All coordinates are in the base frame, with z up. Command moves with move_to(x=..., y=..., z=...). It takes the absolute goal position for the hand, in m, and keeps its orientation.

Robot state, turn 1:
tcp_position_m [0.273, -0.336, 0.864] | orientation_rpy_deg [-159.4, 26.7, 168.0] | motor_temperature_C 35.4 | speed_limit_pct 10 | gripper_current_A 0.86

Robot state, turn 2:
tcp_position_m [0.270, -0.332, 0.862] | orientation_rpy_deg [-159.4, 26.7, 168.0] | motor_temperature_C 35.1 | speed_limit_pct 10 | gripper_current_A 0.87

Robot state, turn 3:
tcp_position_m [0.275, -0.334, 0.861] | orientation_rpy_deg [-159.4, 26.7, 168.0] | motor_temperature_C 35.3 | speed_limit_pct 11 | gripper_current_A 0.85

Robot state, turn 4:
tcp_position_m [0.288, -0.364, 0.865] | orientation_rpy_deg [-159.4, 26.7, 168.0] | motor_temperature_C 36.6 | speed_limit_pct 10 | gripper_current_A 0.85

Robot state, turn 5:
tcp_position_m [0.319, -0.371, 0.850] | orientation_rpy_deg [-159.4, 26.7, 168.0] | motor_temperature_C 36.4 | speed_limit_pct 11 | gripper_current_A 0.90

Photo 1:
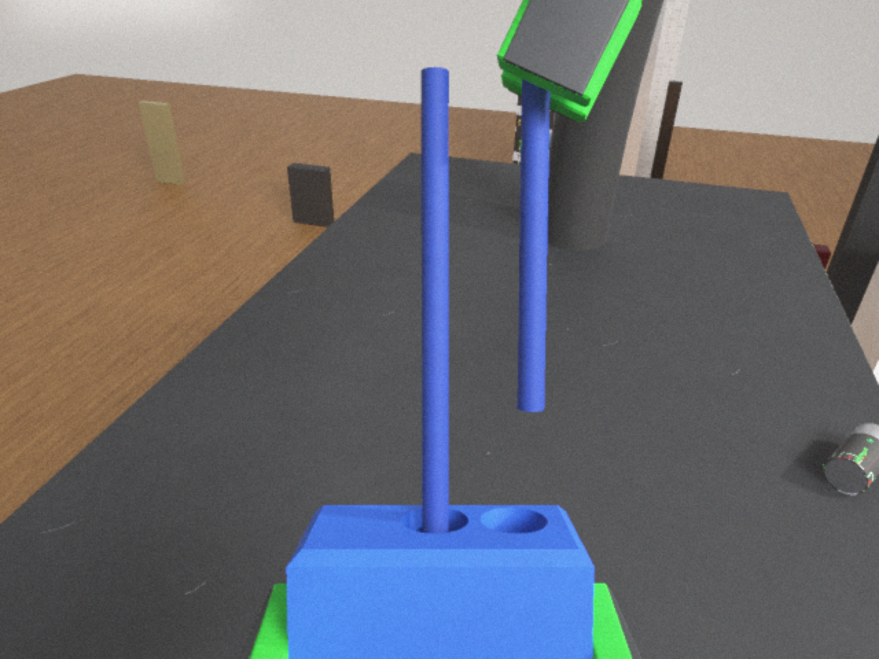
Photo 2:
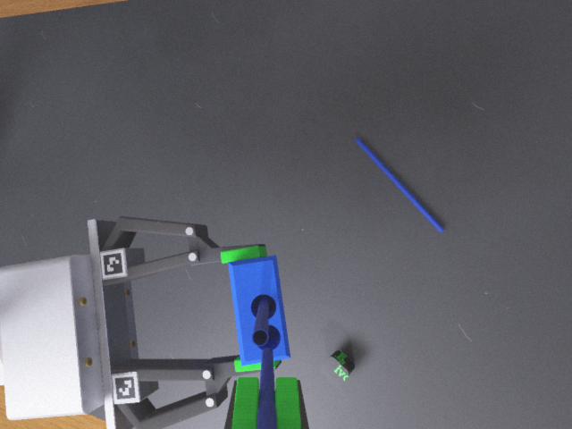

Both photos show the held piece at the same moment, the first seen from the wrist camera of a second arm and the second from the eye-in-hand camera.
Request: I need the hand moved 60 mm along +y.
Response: move_to(x=0.319, y=-0.311, z=0.850)

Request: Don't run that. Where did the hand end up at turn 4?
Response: [0.288, -0.364, 0.865]

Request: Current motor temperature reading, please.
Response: 36.4 C
